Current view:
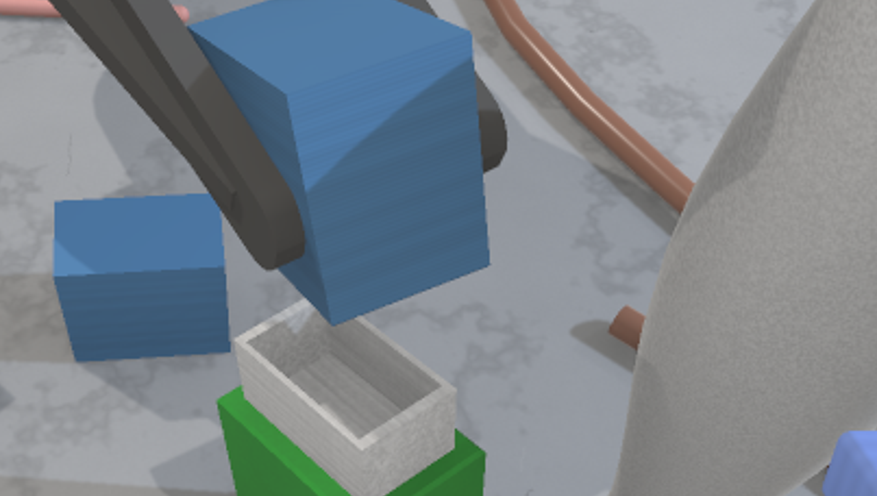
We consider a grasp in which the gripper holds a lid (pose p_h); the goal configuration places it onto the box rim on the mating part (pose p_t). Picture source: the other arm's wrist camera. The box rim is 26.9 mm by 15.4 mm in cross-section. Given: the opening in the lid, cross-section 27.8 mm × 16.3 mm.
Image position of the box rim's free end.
(341, 363)

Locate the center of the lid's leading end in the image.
(353, 246)

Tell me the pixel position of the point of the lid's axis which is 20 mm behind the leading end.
(322, 69)

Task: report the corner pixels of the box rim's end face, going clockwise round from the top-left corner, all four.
(233, 339), (323, 287), (456, 388), (361, 450)

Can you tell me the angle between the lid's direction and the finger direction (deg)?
55°

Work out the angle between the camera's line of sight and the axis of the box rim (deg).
47°

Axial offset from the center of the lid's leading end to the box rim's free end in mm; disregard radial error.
19 mm

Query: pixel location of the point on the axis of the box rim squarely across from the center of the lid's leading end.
(331, 245)

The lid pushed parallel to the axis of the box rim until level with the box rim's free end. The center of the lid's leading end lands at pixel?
(360, 363)

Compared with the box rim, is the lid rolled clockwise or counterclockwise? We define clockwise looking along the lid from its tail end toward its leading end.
clockwise

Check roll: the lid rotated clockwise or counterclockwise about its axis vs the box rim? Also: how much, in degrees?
clockwise, 14°

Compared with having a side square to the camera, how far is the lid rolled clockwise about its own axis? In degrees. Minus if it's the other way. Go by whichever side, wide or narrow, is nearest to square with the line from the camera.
-20

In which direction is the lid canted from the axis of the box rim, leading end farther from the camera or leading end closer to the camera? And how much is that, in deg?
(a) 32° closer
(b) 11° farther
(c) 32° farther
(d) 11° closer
d

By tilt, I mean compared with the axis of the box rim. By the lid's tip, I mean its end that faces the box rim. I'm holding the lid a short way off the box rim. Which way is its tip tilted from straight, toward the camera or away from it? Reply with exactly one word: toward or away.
toward

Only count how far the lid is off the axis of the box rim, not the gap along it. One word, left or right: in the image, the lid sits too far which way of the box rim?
right

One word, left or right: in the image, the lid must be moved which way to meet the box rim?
left

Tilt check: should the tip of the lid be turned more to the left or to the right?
left

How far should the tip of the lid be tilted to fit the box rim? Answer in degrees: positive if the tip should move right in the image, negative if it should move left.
-6°

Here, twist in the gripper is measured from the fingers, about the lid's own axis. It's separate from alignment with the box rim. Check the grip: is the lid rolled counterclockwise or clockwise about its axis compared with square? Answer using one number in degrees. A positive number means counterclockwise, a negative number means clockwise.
-7

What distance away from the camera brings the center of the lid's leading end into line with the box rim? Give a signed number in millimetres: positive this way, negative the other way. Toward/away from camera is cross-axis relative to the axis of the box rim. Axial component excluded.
0
